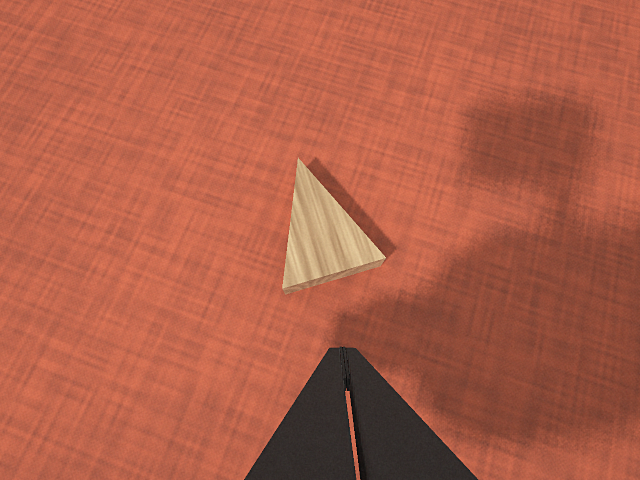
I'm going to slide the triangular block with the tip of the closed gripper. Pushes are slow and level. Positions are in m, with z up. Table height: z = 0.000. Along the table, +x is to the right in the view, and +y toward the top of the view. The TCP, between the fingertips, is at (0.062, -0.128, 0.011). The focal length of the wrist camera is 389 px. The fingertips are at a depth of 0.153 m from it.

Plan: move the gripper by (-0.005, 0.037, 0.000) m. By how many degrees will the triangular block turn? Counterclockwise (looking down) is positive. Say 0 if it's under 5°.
0

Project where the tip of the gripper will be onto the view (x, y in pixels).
(329, 261)

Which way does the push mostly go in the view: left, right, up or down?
up

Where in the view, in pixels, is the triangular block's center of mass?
(321, 237)
